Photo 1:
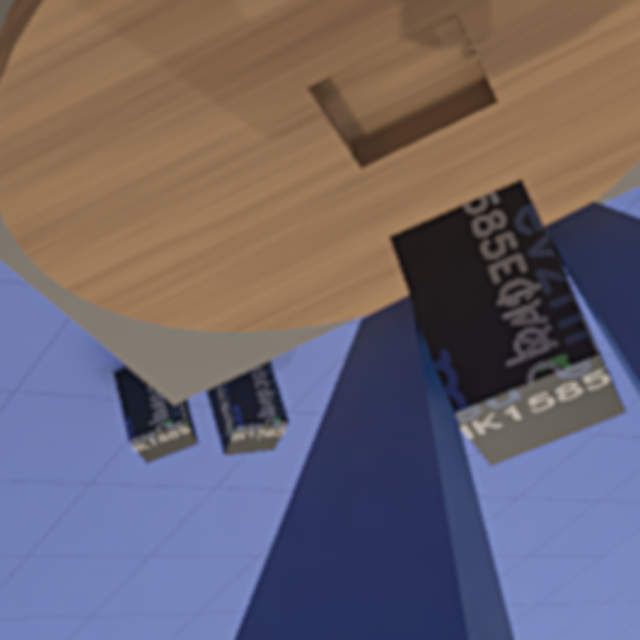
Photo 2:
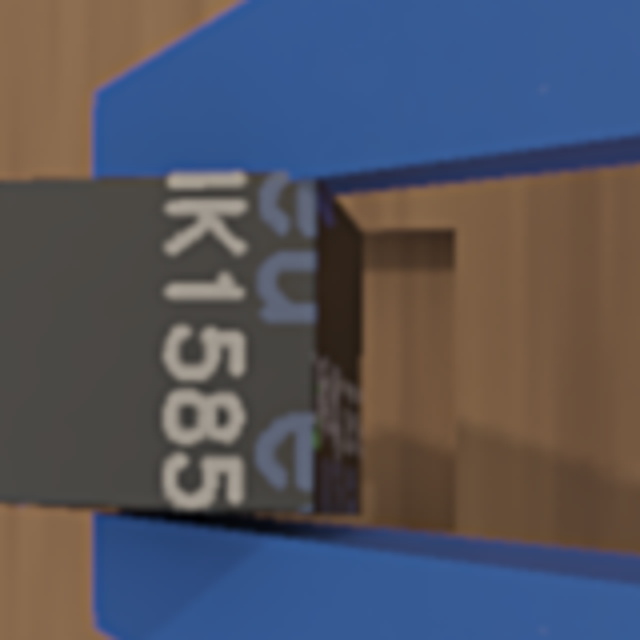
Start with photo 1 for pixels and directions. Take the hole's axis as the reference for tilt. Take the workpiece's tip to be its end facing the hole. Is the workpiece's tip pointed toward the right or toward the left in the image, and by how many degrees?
Toward the right, 2°

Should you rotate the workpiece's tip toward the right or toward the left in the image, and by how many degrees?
Toward the left, 2°

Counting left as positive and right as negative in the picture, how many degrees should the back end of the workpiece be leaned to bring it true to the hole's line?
-2°

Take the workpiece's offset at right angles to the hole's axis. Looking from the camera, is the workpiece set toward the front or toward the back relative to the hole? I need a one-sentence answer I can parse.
It is set toward the back.

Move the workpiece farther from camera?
No

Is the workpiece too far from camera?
Yes
